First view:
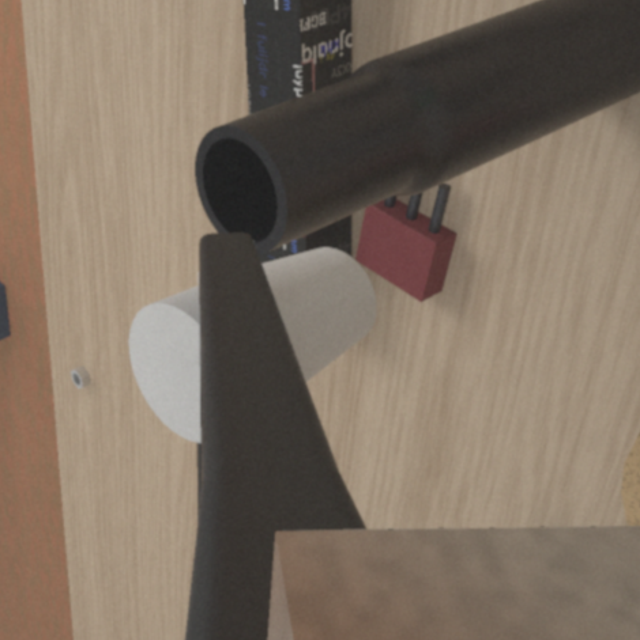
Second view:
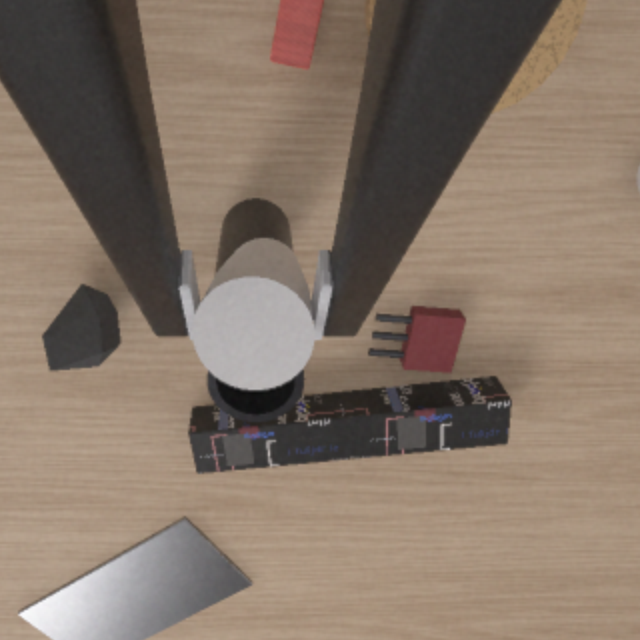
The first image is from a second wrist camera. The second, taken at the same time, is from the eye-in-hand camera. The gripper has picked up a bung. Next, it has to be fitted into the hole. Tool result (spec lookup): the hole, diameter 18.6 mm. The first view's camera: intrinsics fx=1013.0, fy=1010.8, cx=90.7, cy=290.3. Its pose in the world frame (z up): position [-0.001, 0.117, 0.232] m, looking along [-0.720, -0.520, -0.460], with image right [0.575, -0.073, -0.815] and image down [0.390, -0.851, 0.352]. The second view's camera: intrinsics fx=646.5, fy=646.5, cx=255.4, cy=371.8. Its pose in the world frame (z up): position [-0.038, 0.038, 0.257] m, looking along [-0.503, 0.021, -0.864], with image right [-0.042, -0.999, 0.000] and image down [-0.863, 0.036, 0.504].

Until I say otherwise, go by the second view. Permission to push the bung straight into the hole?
Not yet. Swing the bung's tail end 4° to the right and 4° away from the viewer, pivoting on its leading end. Move the bung 2.1 mm to the left and 30.5 mm away from the viewer. Then push it straight in.
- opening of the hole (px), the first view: [238, 191]
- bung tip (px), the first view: [335, 295]
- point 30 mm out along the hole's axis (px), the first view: [94, 250]
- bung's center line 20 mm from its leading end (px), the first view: [239, 343]
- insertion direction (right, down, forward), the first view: [0.82, -0.35, 0.46]
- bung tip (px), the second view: [264, 273]
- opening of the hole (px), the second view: [255, 381]
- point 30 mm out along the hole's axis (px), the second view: [255, 461]
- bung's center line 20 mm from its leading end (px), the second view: [257, 309]
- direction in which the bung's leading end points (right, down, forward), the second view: [0.07, -0.45, 0.89]
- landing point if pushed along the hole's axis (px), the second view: [263, 258]
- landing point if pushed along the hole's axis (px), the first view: [376, 274]
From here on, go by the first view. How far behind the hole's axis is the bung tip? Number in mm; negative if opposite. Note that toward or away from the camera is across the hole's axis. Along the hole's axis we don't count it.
-22.1
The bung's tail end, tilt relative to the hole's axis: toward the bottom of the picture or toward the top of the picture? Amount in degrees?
1° up
